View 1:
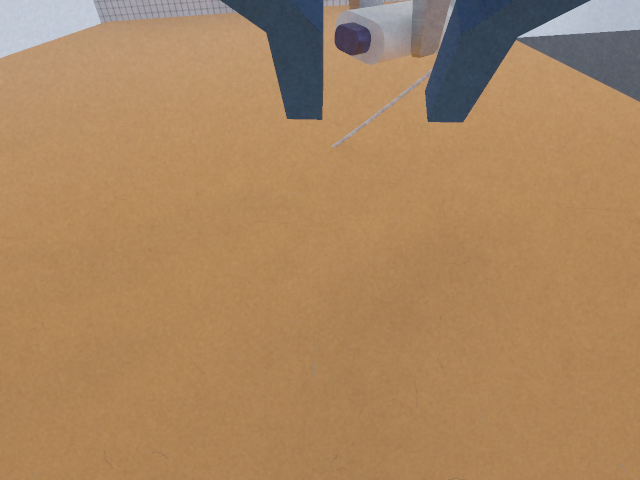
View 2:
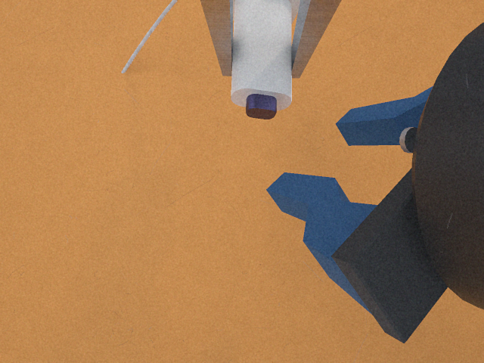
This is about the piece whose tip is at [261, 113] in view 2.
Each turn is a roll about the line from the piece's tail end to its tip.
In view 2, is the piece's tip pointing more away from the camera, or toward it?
Toward

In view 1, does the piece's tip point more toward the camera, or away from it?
Toward

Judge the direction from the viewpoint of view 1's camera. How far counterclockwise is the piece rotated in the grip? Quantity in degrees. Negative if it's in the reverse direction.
-12

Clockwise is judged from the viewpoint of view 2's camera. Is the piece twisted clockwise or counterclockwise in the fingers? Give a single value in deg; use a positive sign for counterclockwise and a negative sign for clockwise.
-12

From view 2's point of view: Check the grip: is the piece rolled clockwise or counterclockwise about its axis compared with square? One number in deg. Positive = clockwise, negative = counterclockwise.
12
